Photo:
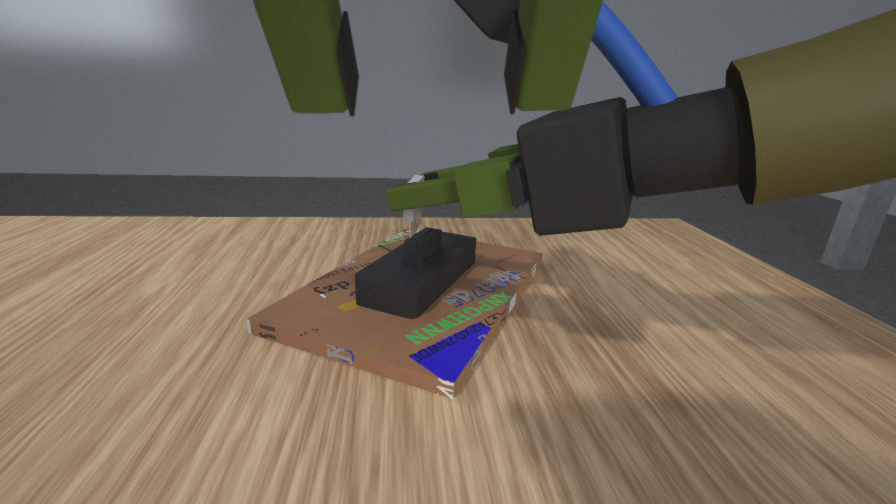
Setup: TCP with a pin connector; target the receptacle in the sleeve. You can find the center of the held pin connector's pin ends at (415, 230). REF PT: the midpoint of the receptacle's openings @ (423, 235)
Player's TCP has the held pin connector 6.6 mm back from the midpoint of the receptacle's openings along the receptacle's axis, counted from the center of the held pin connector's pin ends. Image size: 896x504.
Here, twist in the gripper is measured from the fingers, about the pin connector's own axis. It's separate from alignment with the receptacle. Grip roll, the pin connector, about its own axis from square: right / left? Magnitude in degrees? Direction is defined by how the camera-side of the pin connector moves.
11° right

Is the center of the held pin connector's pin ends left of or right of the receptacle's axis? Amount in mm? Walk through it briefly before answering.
Lower end at (415, 230), receptacle at (423, 235)
Gap along the axis ≈ 6.6 mm
Pushed straight in, it lands at (415, 240)
Its miss has a component of 8.4 px left
Scale that way ≈ 1.54 px/mm
Offset = 8.4 / 1.54 = 5.5 mm
Answer: 5.5 mm left

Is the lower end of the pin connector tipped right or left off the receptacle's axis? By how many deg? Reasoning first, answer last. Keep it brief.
Lower end at (415, 230)
30 mm back along its center line: (413, 184)
If it were straight, that would be at (416, 183)
The difference has a component of 2.4 px left
At about 1.66 px/mm, that's 2.4 / 1.66 = 1.4 mm
Its top leans asin(1.4 / 30) = 3° that way, so its lower end points right
Answer: 3° right

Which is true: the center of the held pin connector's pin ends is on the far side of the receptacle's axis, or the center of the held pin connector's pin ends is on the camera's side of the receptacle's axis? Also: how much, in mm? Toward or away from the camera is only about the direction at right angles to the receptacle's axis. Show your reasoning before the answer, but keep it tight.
Lower end at (415, 230), receptacle at (423, 235)
Gap along the axis ≈ 6.6 mm
Pushed straight in, it lands at (415, 240)
Its miss has a component of 5.3 px towards the camera
Scale that way ≈ 0.51 px/mm
Offset = 5.3 / 0.51 = 10.4 mm
Answer: 10.4 mm to the camera's side

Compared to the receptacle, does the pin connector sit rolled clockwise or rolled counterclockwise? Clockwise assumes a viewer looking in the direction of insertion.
counterclockwise

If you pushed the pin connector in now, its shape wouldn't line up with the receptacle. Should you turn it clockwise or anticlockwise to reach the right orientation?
Turn it clockwise.

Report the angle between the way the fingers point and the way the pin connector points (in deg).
75

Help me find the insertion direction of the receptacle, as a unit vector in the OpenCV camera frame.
[-0.04, 0.93, 0.36]

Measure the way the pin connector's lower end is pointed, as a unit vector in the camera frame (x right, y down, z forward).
[0.01, 0.90, 0.44]
